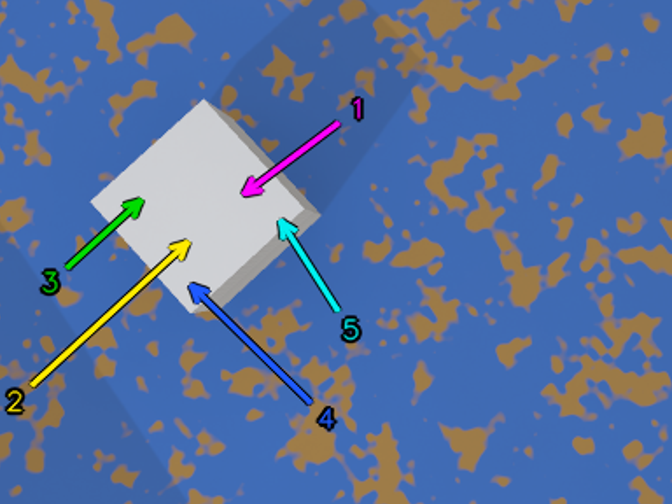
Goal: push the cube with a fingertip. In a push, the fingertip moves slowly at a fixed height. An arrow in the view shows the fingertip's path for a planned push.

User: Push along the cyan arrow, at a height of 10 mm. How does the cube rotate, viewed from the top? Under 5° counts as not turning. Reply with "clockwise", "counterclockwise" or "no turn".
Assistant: counterclockwise
